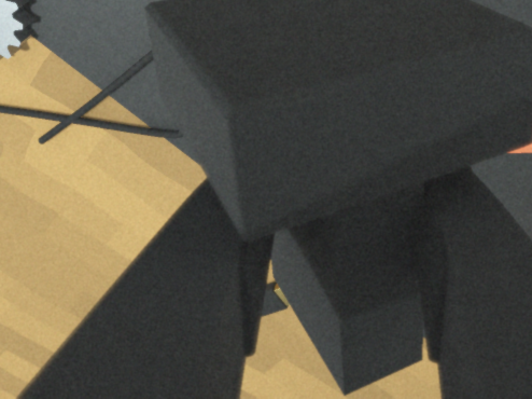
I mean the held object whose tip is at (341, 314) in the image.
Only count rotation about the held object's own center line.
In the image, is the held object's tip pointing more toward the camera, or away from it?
away

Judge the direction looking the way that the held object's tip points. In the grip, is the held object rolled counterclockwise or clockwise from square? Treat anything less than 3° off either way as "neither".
counterclockwise

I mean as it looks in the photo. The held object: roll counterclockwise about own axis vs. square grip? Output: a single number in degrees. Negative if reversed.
+28

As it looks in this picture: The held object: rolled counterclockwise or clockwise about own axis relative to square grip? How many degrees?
28° counterclockwise

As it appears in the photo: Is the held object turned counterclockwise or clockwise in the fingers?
counterclockwise
